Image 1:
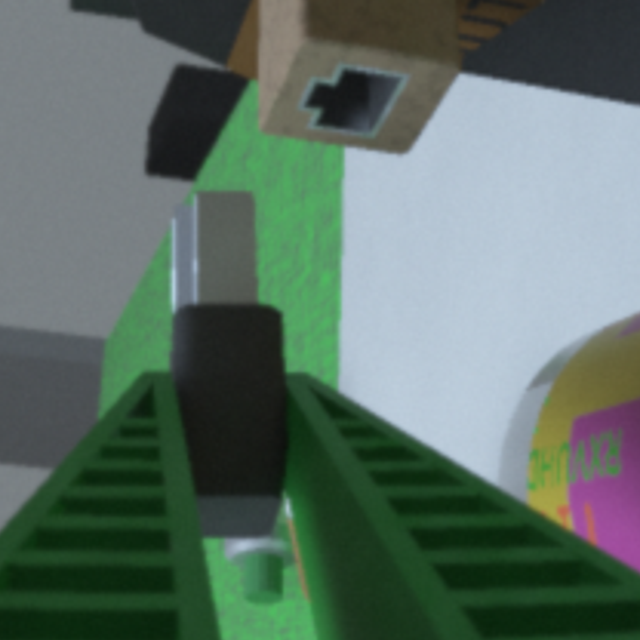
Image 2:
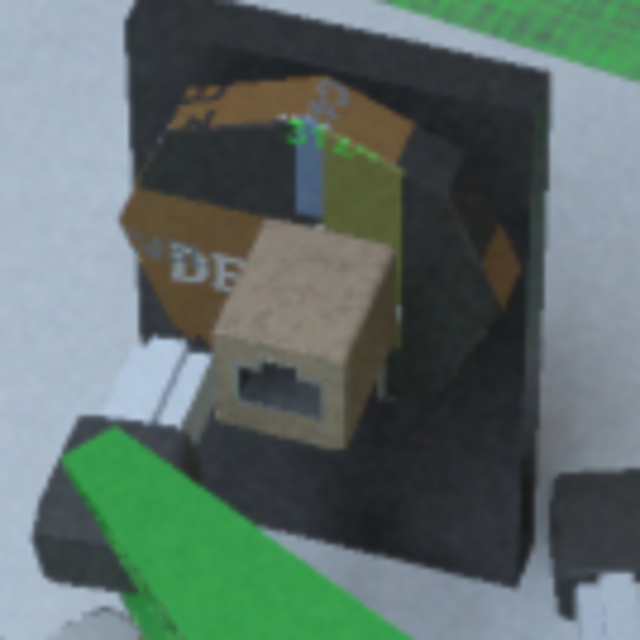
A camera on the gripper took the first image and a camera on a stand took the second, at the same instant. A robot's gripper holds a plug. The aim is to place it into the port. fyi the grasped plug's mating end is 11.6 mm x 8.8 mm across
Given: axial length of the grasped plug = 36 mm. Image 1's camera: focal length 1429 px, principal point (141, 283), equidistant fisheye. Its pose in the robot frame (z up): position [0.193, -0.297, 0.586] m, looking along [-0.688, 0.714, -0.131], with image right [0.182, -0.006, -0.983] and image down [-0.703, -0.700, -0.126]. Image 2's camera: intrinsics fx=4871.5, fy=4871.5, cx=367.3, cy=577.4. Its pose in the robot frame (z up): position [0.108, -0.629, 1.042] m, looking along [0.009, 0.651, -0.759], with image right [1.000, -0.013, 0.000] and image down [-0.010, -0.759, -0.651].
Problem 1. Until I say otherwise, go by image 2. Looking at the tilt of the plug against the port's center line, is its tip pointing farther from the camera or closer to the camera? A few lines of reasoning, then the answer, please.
If it were straight, the plug would be seen about 50° from end-on
It's seen about 53° from end-on
Its rear end leans 53 - 50 = 3° farther from the camera, so its tip points closer to the camera
So: closer
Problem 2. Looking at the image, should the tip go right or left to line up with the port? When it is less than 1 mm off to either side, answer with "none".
right
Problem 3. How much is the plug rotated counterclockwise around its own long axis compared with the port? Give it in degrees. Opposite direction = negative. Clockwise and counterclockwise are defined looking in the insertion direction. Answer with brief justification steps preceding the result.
Across its tip, its midline runs from (138, 360) to (217, 370)
Matched to the port, that would run from (137, 356) to (218, 375)
So it's rolled about 9° counterclockwise
So: +9
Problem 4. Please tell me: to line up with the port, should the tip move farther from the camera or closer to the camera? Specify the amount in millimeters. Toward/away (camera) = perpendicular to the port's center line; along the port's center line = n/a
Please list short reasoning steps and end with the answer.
Image 2: tip at (177, 365), port at (278, 392)
Image 1: tip at (221, 215), port at (357, 101)
Let g be the gap along the axis, d the offset away from image 2's camera, and s the offset to the right in image 2
s ≈ -14.2 mm
In image 2 it looks 2.4 mm out along the axis: 0.77 g + 0.64 d + 0.01 s = 2.4
In image 1 it looks -15.9 mm across the axis (right is positive): 0.81 d + 0.59 s = -15.9
Solving: g = 11.0 mm, d = -9.3 mm
So: 9.3 mm farther
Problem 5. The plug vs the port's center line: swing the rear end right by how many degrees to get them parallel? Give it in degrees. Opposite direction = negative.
-1
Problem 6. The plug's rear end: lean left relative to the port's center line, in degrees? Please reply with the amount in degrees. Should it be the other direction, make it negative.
-1
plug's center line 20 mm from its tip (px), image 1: (225, 376)
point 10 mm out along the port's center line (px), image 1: (359, 176)
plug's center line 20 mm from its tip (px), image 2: (128, 474)
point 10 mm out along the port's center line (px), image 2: (255, 442)
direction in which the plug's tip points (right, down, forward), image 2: [0.31, -0.75, 0.58]
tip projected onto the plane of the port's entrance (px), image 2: (204, 309)
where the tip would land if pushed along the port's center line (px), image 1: (223, 134)
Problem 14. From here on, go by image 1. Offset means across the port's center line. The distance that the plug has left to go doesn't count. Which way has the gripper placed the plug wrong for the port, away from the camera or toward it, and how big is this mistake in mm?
Away from the camera, 6.8 mm.
